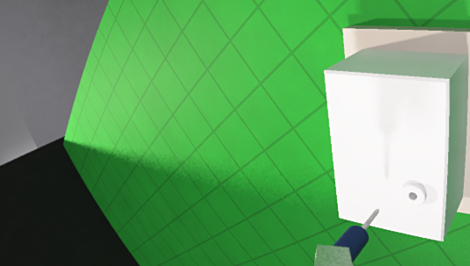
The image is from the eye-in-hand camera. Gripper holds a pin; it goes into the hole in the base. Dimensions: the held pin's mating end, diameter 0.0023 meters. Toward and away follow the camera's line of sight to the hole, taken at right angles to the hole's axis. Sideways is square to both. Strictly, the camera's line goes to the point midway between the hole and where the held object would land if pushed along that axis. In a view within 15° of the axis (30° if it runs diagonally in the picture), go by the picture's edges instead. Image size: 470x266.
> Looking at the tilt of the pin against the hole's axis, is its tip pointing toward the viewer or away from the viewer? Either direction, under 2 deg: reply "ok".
away
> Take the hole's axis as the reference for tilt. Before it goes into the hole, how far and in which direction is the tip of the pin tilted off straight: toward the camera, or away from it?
15° away from the camera
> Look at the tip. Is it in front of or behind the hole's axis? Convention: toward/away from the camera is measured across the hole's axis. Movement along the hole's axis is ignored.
behind
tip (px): (378, 208)
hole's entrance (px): (412, 196)
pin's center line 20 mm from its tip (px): (364, 226)
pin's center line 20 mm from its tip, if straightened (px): (359, 235)
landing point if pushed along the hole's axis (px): (387, 197)
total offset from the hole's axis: 13.2 mm
